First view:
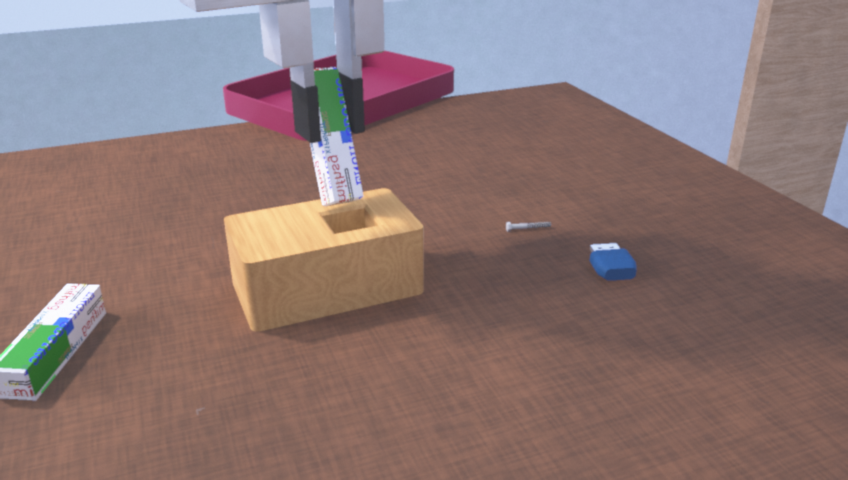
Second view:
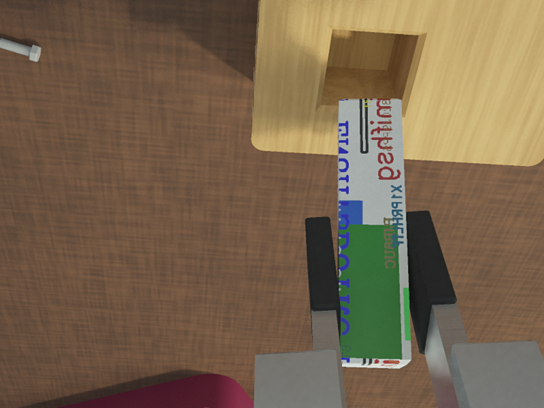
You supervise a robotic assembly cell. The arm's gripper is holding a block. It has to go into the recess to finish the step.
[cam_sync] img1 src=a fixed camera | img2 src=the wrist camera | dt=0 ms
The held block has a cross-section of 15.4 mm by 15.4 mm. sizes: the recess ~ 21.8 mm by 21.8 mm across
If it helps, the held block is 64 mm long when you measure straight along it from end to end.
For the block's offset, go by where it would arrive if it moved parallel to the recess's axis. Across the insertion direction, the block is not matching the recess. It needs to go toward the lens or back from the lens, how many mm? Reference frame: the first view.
Toward the lens, 7.5 mm.

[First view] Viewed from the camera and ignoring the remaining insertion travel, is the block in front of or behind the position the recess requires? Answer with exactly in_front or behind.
behind

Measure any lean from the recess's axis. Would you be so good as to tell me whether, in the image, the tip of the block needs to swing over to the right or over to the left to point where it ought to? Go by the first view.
It needs to swing 8° over to the left.

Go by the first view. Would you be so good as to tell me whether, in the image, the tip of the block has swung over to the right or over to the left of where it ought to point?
It has swung 8° over to the right.

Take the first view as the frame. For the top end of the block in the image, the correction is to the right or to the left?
right

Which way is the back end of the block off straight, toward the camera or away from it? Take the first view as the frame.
Away from the camera, by 29°.

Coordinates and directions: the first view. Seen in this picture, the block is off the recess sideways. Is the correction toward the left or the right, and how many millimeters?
Toward the right, 3.0 mm
